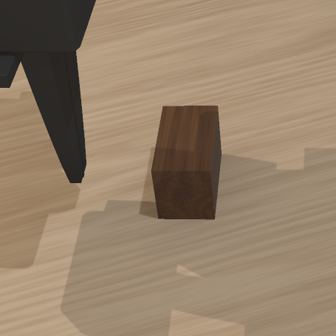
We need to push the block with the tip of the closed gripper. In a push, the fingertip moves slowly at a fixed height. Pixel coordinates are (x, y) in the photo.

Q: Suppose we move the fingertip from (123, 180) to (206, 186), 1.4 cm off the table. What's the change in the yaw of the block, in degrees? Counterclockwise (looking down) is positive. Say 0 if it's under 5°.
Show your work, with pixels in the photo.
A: In the photo, it goes mostly right.
The center of mass is at (188, 161).
The push's line passes below the center of mass.
Pushing right, below the center of mass, turns it counterclockwise.
Answer: 37
